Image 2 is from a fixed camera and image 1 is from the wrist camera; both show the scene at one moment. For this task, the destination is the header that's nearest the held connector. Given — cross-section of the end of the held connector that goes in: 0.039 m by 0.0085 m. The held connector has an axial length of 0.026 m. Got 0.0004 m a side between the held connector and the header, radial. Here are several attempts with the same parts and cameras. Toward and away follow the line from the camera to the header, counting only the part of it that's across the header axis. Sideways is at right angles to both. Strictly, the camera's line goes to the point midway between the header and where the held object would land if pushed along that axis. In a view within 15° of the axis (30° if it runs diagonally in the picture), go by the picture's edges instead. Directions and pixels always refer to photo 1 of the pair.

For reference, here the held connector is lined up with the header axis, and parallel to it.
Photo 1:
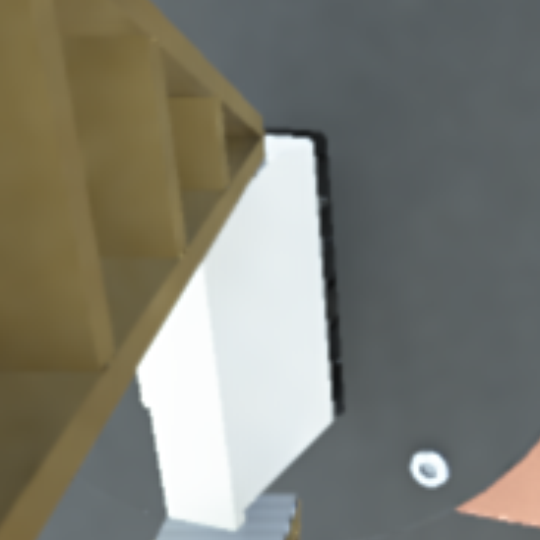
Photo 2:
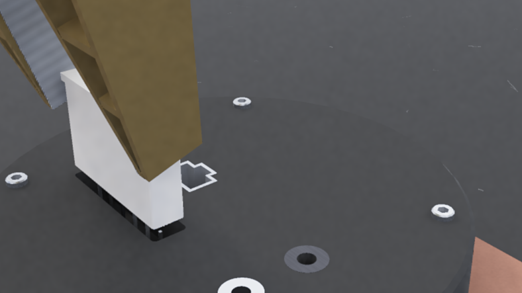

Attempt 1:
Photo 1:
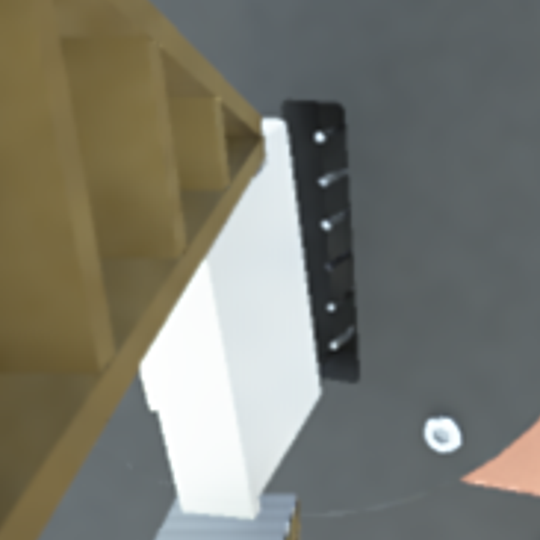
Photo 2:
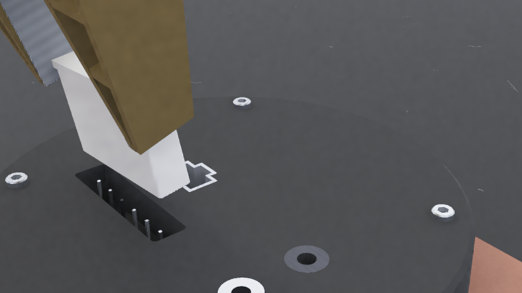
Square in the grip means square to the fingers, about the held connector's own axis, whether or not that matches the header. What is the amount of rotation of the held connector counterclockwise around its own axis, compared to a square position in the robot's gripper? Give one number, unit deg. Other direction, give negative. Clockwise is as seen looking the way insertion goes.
0.4
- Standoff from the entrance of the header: 8.6 mm

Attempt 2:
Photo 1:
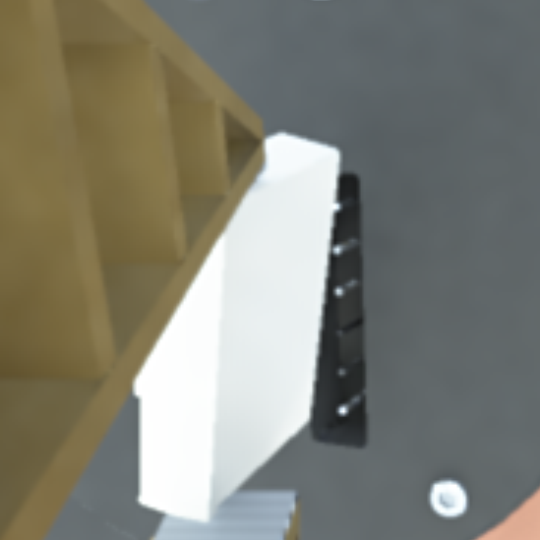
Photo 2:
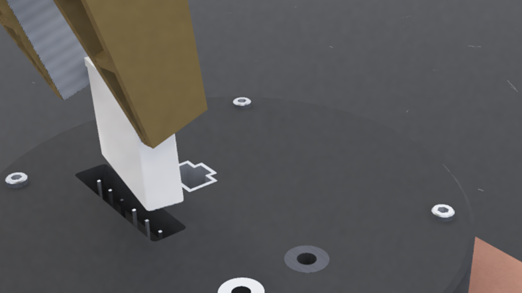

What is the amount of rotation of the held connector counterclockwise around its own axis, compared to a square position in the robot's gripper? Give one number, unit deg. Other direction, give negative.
-10.9
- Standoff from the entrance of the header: 9.1 mm

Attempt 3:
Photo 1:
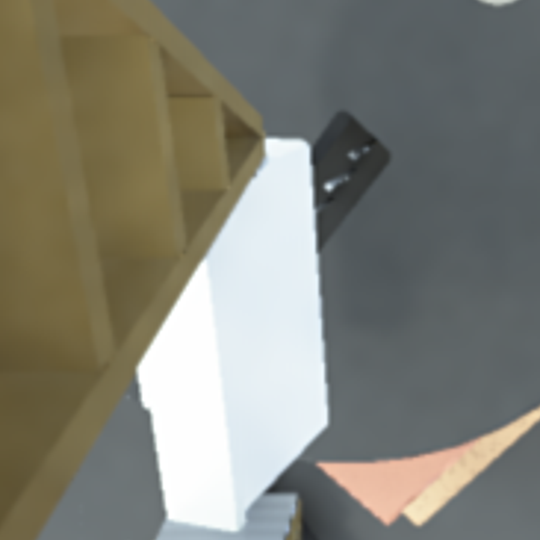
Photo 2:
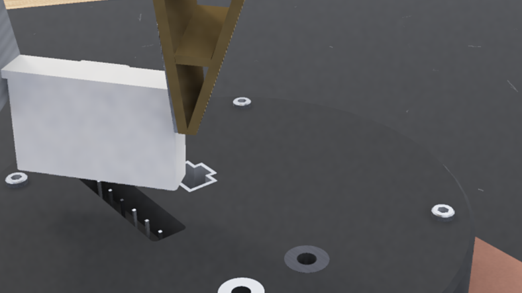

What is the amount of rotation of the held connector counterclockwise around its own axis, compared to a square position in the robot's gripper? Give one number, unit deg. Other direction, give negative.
0.0
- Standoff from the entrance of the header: 10.4 mm

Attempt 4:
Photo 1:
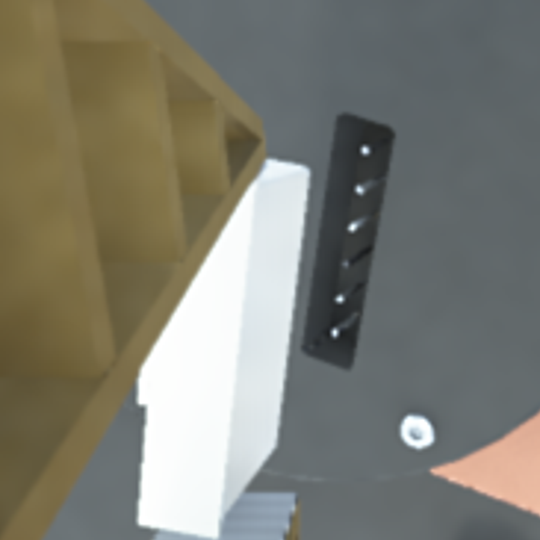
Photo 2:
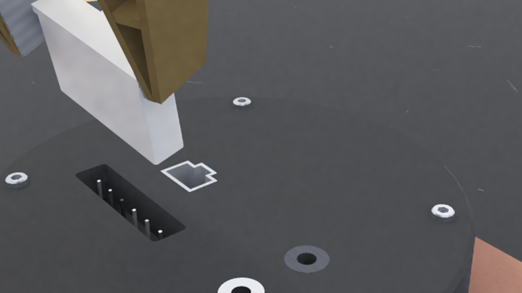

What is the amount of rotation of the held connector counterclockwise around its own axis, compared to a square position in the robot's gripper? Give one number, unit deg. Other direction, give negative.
-9.6
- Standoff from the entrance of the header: 21.2 mm
